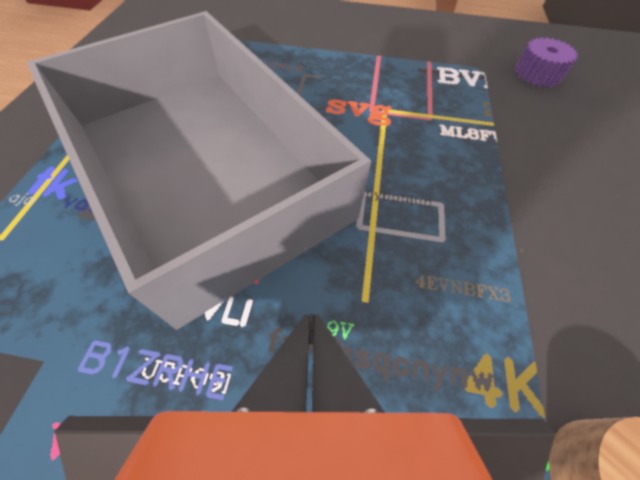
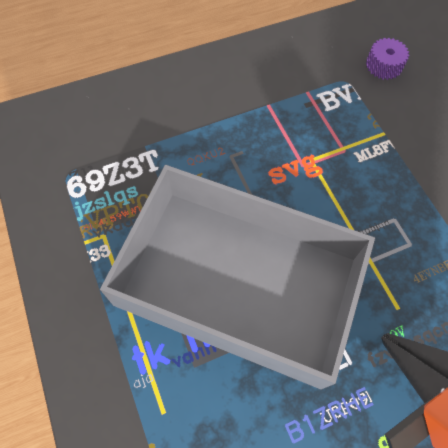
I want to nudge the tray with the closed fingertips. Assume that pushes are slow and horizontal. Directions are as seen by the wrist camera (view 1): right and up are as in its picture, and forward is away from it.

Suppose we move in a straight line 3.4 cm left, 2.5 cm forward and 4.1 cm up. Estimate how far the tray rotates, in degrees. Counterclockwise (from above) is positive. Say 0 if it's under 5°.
0

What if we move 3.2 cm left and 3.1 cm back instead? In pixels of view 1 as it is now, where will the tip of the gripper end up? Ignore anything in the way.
(233, 339)

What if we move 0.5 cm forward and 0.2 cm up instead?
(311, 313)
